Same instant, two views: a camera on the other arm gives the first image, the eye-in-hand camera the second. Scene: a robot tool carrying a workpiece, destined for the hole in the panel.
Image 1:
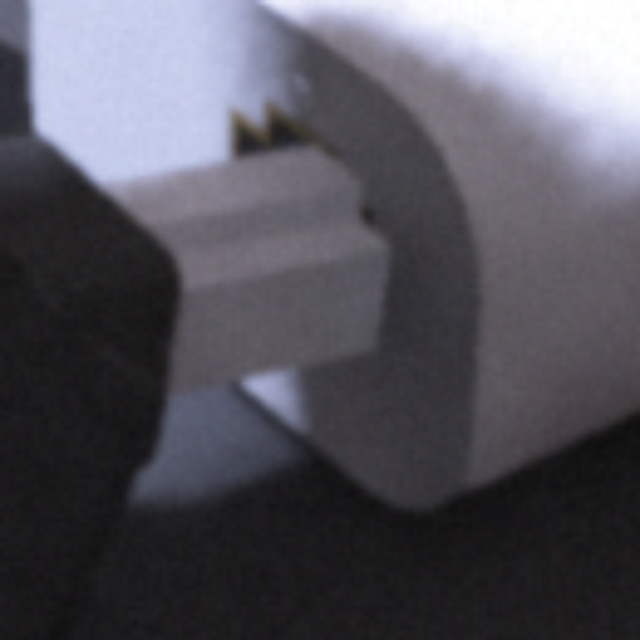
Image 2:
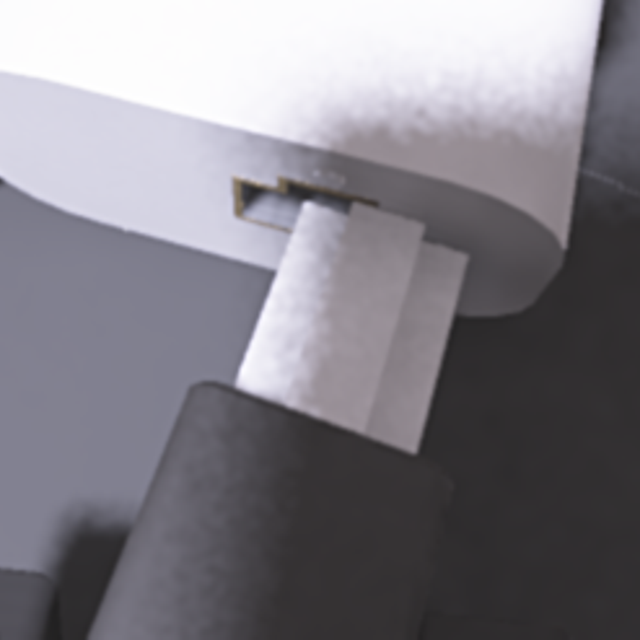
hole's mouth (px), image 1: [297, 220]
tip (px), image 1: [329, 249]
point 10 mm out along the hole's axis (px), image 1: [153, 277]
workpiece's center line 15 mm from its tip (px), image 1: [98, 296]
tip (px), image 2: [381, 247]
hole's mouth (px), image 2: [323, 221]
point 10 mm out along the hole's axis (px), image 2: [287, 356]
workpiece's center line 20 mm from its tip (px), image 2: [290, 531]
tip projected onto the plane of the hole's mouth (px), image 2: [384, 233]
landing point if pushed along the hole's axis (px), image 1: [344, 243]
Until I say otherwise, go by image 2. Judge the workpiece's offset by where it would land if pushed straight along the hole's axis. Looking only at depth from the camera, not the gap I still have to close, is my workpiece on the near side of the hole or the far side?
It's on the near side.
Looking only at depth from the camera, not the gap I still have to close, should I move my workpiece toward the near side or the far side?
Toward the far side.
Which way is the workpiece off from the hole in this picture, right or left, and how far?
Right, 4.4 mm
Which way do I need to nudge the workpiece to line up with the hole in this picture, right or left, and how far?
Left, 4.4 mm
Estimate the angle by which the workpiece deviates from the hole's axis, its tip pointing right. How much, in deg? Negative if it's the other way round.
4
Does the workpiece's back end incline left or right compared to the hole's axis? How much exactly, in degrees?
left, 4°
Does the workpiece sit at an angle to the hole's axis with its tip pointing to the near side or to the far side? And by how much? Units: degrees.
far side, 8°
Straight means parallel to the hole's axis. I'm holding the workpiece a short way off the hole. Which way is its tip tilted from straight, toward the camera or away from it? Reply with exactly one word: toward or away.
away
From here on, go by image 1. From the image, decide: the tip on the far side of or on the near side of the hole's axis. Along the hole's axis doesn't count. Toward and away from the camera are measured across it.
near side
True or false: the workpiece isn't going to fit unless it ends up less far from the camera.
False
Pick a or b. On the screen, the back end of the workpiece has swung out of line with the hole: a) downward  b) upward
b
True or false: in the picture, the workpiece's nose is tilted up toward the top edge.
False
